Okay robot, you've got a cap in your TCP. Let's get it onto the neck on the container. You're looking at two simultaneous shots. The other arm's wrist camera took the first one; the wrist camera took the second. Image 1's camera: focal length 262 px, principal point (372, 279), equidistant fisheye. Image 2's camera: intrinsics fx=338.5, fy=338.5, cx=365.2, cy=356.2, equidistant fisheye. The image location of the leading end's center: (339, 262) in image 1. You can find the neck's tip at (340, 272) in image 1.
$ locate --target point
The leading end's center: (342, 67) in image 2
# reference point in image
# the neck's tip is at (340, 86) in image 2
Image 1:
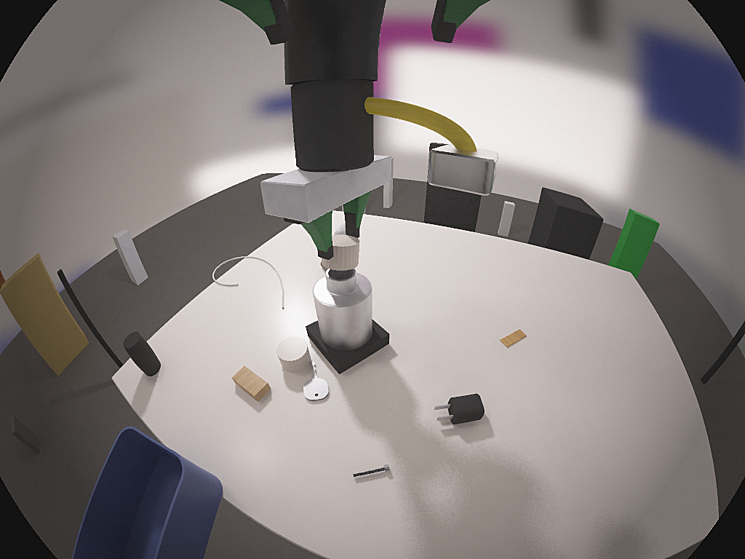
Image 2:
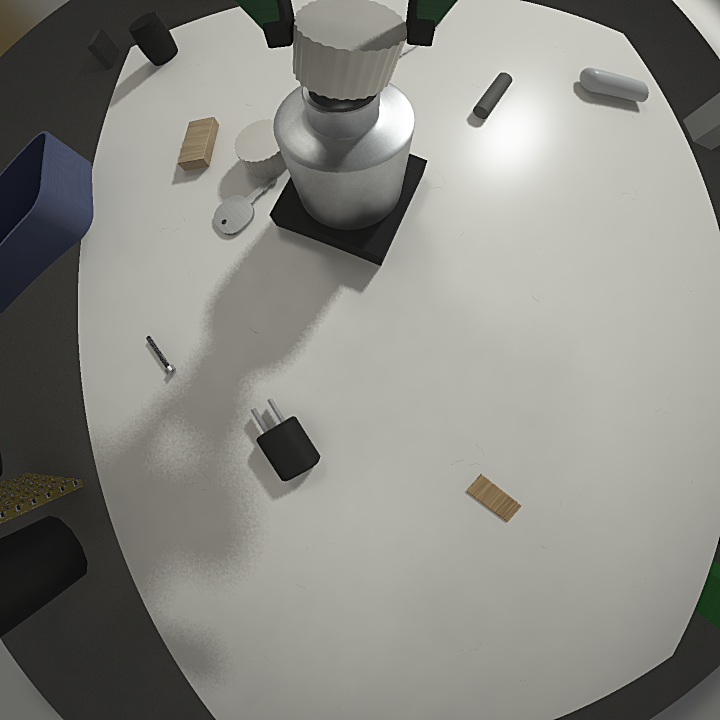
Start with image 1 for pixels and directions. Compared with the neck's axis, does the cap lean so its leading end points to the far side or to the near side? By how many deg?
8 deg to the near side

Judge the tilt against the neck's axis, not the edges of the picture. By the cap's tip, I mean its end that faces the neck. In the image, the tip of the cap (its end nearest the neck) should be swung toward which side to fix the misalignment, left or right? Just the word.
right

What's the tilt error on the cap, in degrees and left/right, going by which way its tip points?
6° left

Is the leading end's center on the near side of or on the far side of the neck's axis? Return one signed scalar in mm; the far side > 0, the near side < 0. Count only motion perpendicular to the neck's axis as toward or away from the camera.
2

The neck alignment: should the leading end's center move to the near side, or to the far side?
Near side
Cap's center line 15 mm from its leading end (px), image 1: (340, 249)
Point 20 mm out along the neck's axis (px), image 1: (339, 255)
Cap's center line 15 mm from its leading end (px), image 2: (348, 39)
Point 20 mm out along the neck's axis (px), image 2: (337, 51)
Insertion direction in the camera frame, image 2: [0.00, 0.00, 1.00]
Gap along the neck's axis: 10 mm
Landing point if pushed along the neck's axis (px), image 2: (344, 85)
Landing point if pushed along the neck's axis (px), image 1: (340, 271)

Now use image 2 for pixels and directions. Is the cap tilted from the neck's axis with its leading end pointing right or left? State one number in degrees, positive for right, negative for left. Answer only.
-10

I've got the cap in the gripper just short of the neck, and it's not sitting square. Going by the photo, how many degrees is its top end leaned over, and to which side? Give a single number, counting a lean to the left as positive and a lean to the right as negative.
-10°
